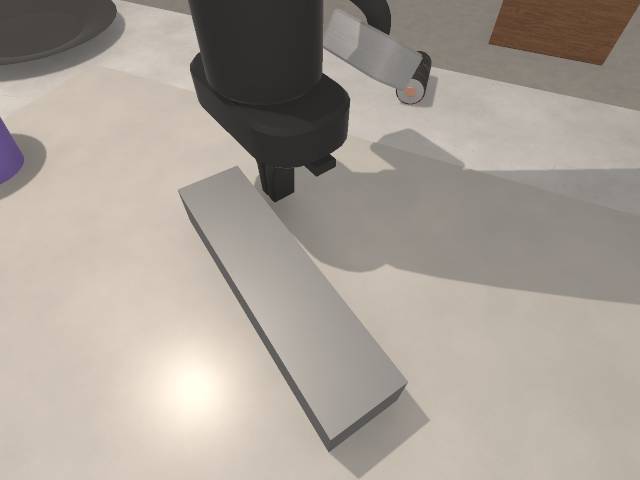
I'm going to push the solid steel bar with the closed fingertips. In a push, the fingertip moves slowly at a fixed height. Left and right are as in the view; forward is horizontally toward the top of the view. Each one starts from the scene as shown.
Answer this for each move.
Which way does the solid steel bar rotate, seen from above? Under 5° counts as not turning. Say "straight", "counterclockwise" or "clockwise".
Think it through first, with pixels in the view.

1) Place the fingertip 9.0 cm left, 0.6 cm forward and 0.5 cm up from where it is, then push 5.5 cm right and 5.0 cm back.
Center of mass: (274, 283)
Path: (150, 179) to (217, 236)
The line of the push goes through the center of mass.
That leaves almost no lever to turn it.
Answer: straight

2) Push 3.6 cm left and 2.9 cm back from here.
Center of mass: (274, 283)
Path: (278, 190) to (219, 221)
Looking along the push, its line passes 6.5 cm right of the center of mass.
Pushing on the right turns it counterclockwise.
Answer: counterclockwise

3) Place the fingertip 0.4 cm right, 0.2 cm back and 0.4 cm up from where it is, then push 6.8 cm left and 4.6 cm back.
Center of mass: (274, 283)
Path: (284, 188) to (169, 240)
Looking along the push, its line passes 6.4 cm right of the center of mass.
Pushing on the right turns it counterclockwise.
Answer: counterclockwise

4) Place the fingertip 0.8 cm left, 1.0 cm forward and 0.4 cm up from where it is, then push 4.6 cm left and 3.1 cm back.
Center of mass: (274, 283)
Path: (267, 176) to (194, 207)
Looking along the push, its line passes 8.1 cm right of the center of mass.
Pushing on the right turns it counterclockwise.
Answer: counterclockwise

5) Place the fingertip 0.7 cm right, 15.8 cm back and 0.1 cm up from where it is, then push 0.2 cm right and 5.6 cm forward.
Center of mass: (274, 283)
Path: (270, 440) to (282, 324)
Looking along the push, its line passes 0.6 cm right of the center of mass.
Pushing on the right turns it counterclockwise.
Answer: counterclockwise

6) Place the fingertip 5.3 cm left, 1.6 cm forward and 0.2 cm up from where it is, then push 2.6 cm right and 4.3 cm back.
Center of mass: (274, 283)
Path: (207, 172) to (234, 216)
Looking along the push, its line passes 0.1 cm left of the center of mass.
That leaves almost no lever to turn it.
Answer: straight

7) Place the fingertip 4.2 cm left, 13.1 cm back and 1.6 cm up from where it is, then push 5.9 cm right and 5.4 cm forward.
Center of mass: (274, 283)
Path: (163, 369) to (298, 270)
Looking along the push, its line passes 0.8 cm right of the center of mass.
Pushing on the right turns it counterclockwise.
Answer: counterclockwise
